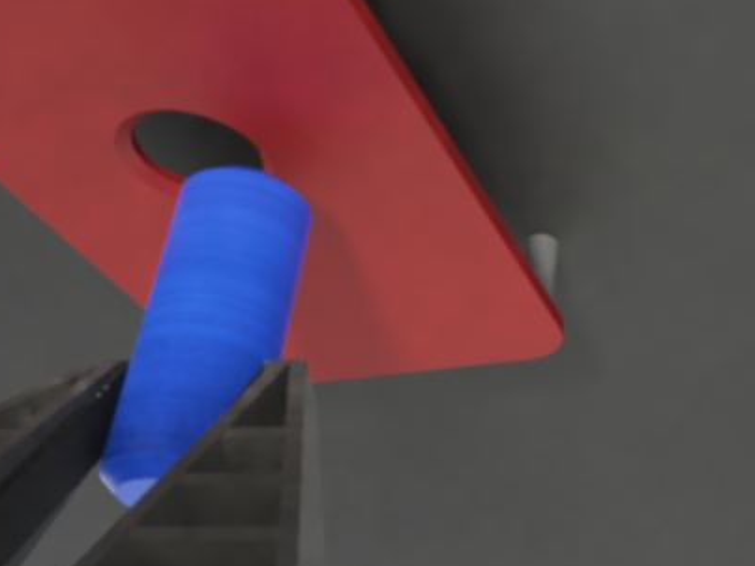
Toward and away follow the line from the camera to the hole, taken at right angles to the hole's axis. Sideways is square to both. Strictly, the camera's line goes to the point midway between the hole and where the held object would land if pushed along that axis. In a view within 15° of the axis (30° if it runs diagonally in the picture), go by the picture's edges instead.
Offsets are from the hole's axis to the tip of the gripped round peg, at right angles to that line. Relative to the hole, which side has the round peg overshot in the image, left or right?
Right
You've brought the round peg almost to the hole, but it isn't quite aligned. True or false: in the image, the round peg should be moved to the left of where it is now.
True
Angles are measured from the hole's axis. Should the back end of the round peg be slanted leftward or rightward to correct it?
It should be slanted leftward.
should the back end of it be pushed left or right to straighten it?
left
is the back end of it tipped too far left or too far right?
right
